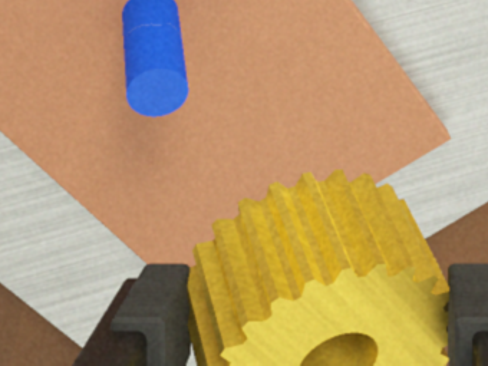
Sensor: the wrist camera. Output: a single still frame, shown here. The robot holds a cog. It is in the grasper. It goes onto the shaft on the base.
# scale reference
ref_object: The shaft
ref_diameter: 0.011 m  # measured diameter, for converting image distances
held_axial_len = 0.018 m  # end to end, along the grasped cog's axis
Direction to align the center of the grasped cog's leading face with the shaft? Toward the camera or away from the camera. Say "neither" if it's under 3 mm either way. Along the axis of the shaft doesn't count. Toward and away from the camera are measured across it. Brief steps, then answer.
Leading end at [300, 263], shaft at [157, 92]
Gap along the axis ≈ 45.4 mm
Pushed straight on, it lands at [258, 69]
Its miss has a component of 3.7 px toward the camera
Scale that way ≈ 4.3 px/mm
Offset = 3.7 / 4.3 = 0.9 mm
Answer: neither
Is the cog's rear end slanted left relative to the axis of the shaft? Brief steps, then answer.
Leading end at [300, 263]
10 mm back along its center line: [321, 318]
If it were straight, that would be at [313, 319]
The difference has a component of 8.1 px right
At about 7.21 px/mm, that's 8.1 / 7.21 = 1.1 mm
Its rear end leans asin(1.1 / 10) = 6° that way, so its leading end points left
Answer: No
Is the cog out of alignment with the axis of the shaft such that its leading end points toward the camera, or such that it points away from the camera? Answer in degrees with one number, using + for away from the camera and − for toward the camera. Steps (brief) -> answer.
Leading end at [300, 263]
10 mm back along its center line: [321, 318]
If it were straight, that would be at [313, 319]
The difference has a component of 0.5 px away from the camera
At about 4.79 px/mm, that's 0.5 / 4.79 = 0.1 mm
Its rear end leans asin(0.1 / 10) = 1° that way, so its leading end points toward the camera
Answer: -1
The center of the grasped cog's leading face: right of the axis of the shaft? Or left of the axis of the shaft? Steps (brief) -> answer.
Leading end at [300, 263], shaft at [157, 92]
Gap along the axis ≈ 45.4 mm
Pushed straight on, it lands at [258, 69]
Its miss has a component of 102.8 px right
Scale that way ≈ 5.6 px/mm
Offset = 102.8 / 5.6 = 18.4 mm
Answer: Right
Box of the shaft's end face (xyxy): [126, 68, 188, 116]
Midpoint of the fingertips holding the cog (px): [319, 310]
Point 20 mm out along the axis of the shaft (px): [164, 171]
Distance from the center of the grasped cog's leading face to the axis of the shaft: 18.4 mm
